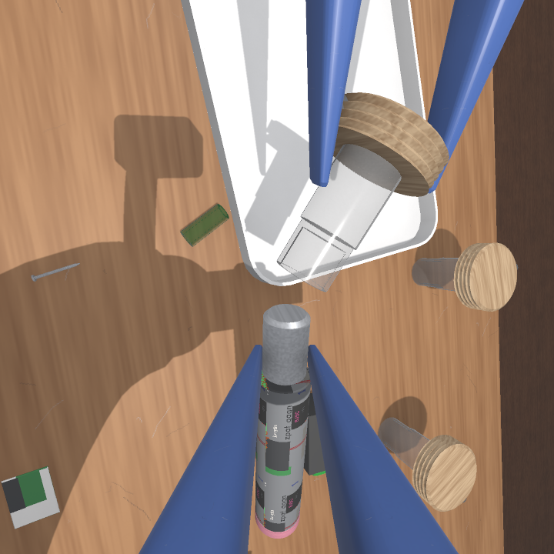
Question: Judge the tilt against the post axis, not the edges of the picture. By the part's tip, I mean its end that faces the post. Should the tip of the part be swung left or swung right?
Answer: It should be swung right.
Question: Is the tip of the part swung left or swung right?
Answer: It's swung left.
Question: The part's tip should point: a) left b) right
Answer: b
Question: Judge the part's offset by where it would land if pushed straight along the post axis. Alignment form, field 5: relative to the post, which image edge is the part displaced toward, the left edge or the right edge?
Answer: Right edge
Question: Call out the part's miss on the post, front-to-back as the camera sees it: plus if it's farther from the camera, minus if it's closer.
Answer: +2.5 mm
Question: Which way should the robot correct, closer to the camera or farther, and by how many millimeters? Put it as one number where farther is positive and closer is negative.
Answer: -2.5 mm
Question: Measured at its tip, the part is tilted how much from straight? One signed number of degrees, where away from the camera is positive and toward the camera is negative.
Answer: -15°
